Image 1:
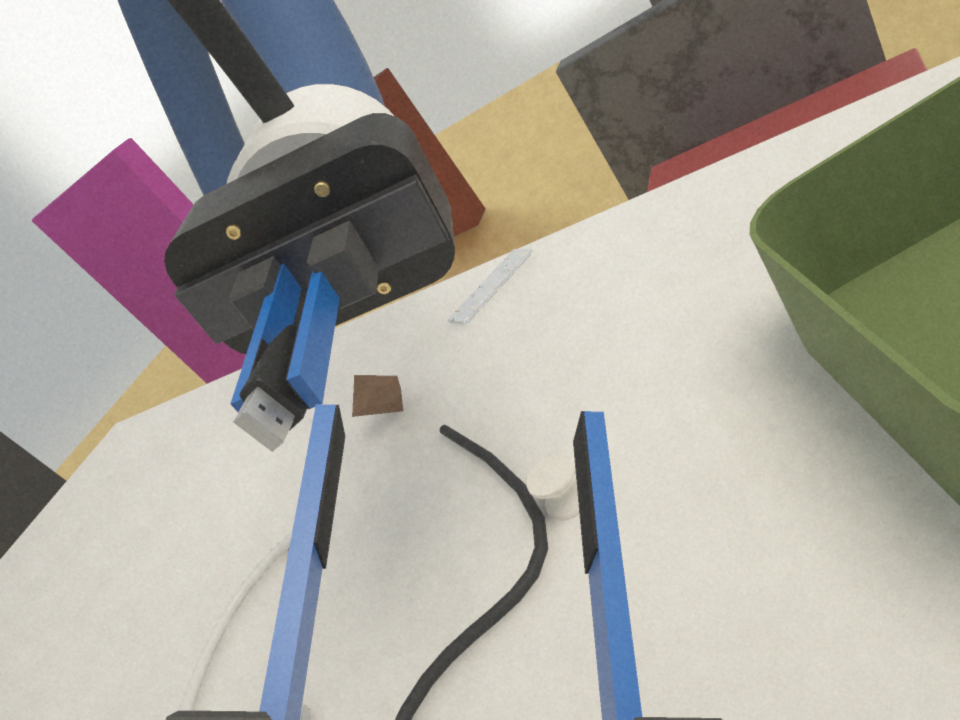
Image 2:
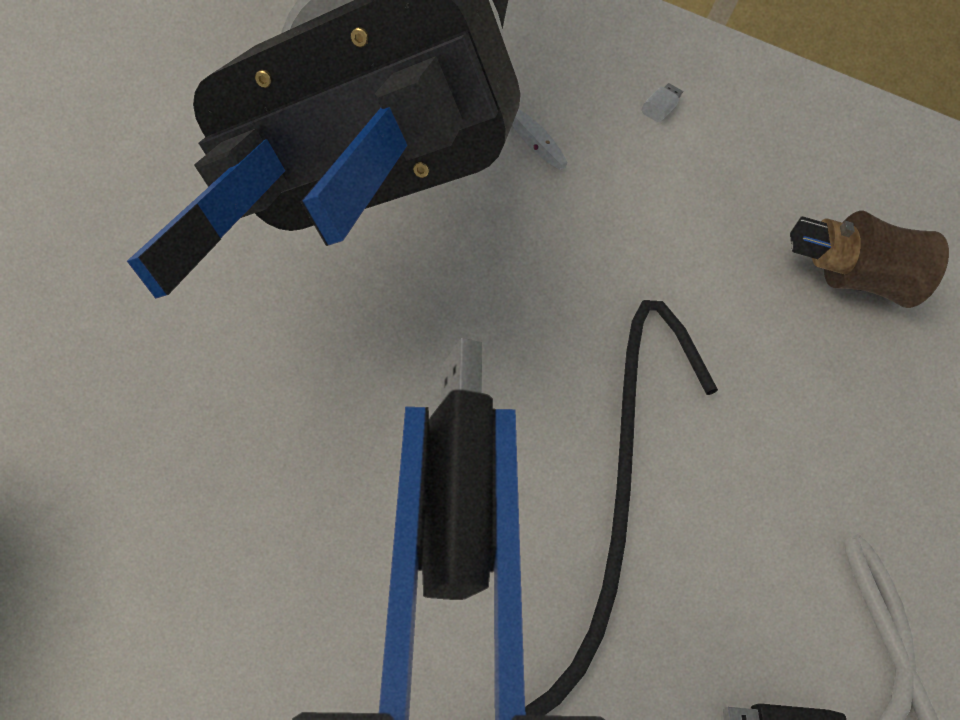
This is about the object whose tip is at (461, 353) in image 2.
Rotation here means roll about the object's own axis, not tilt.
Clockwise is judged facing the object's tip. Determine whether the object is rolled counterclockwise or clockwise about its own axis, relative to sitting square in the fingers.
Counterclockwise

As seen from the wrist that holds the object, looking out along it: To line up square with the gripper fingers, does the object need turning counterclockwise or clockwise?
Counterclockwise

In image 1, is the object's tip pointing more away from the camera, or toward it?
Toward

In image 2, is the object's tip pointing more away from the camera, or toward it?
Away
